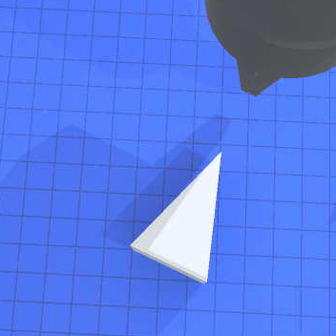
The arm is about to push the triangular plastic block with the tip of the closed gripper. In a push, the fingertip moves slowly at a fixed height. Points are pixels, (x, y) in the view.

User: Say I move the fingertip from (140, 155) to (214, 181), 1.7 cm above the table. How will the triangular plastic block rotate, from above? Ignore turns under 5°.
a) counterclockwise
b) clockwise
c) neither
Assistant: b

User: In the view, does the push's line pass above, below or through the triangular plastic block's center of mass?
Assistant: Above it

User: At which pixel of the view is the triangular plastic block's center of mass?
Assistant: (185, 228)

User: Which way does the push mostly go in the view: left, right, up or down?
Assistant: right
